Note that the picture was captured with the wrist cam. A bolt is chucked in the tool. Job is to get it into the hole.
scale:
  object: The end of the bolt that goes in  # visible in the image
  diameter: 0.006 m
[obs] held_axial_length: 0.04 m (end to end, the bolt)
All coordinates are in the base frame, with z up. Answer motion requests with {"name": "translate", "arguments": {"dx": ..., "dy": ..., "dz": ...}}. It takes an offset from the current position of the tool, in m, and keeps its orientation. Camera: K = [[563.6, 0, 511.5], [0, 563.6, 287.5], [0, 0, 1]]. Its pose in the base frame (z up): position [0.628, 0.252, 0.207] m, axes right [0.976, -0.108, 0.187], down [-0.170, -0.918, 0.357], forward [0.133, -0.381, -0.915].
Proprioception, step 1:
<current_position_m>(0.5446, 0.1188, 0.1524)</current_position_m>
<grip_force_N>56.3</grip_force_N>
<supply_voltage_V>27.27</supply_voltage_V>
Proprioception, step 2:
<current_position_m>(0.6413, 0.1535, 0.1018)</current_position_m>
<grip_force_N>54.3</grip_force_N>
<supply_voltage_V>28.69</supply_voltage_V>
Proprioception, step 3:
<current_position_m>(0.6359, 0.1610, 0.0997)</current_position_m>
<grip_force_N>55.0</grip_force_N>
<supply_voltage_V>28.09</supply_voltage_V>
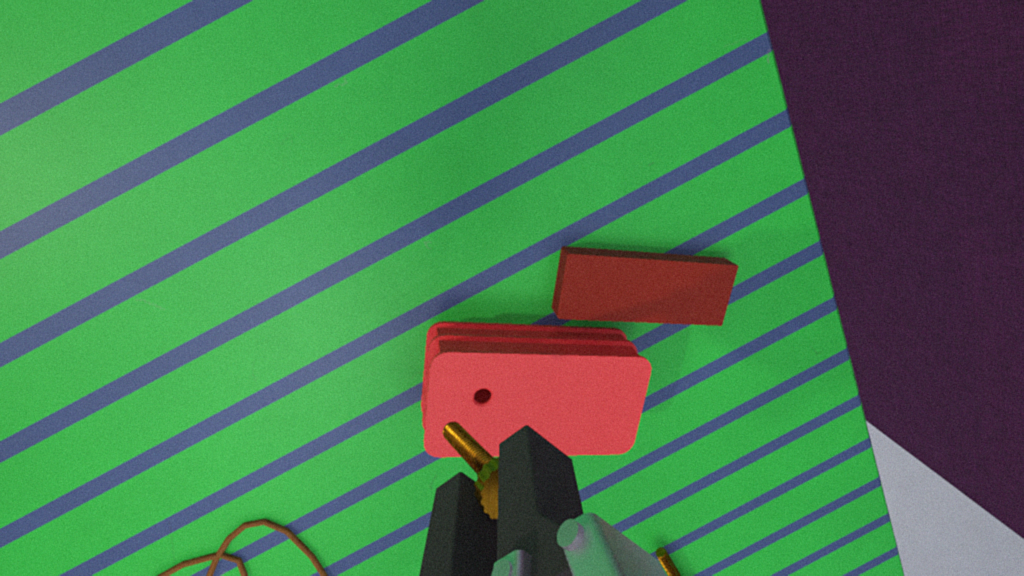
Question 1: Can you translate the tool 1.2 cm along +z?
{"name": "translate", "arguments": {"dx": 0.0000, "dy": 0.0000, "dz": 0.0120}}

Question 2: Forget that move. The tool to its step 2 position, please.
{"name": "translate", "arguments": {"dx": 0.0054, "dy": -0.0075, "dz": 0.0021}}
